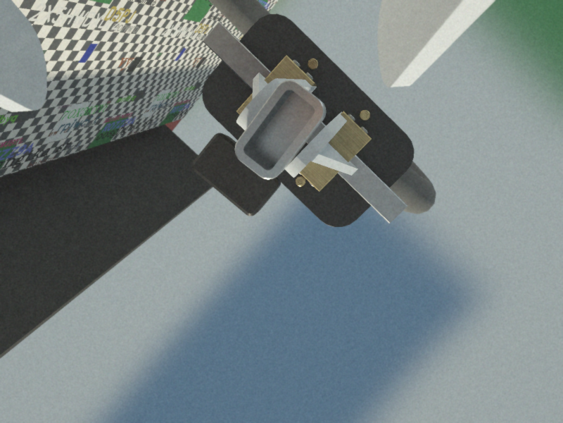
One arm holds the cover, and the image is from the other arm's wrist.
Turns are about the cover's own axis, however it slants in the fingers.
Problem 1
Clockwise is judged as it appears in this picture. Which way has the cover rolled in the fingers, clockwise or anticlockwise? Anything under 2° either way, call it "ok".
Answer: anticlockwise
